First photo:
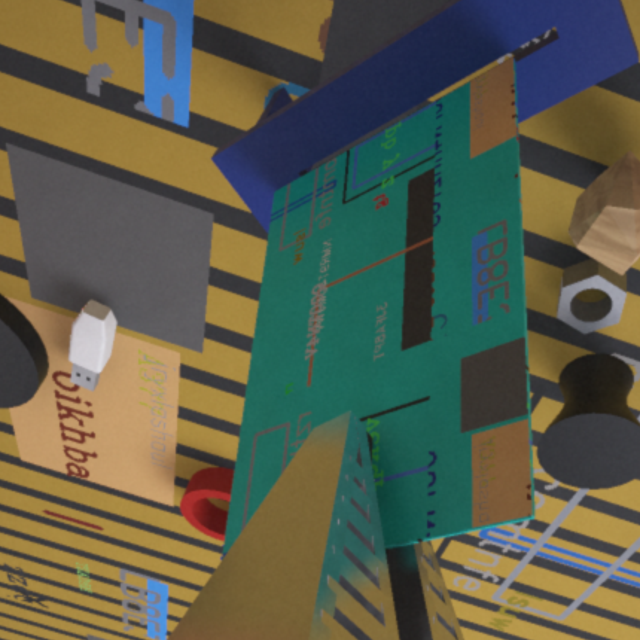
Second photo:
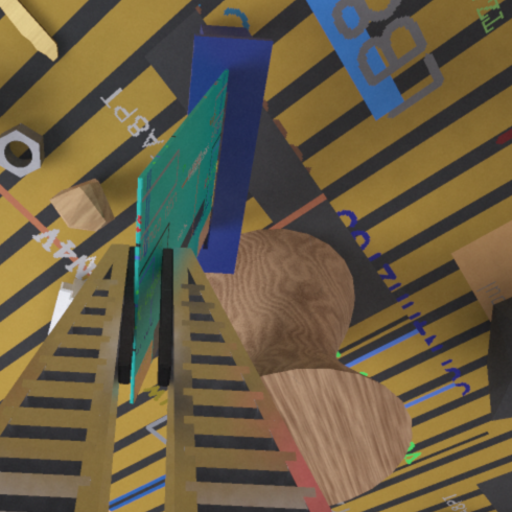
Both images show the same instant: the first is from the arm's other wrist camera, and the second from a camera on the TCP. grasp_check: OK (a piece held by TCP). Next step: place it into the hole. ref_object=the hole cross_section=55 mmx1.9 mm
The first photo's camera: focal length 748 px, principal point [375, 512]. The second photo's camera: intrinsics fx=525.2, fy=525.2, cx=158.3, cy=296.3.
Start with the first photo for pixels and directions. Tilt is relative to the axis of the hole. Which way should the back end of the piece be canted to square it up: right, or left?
It should be canted left.
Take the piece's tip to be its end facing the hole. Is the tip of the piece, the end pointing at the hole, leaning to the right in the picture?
No
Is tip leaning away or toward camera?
toward
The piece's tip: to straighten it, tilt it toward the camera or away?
Away, by 9°.
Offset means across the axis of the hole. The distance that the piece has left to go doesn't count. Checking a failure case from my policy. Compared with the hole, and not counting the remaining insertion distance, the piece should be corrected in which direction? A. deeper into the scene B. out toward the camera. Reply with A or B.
B
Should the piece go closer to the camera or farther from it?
Closer
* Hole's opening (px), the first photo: [415, 112]
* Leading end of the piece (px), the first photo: [383, 132]
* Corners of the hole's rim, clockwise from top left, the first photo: [299, 172], [552, 28], [556, 39], [305, 180]
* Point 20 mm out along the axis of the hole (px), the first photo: [396, 168]
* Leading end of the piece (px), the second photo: [216, 157]
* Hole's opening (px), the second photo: [214, 177]
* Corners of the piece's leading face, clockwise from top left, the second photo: [225, 73], [228, 73], [208, 227], [206, 226]
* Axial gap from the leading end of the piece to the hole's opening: 0.3 mm
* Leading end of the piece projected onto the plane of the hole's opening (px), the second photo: [216, 156]
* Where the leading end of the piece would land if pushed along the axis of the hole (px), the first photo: [383, 131]
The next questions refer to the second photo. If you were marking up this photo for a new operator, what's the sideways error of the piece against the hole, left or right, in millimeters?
Right, 1.9 mm
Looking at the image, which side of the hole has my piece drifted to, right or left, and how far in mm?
Right, 1.9 mm
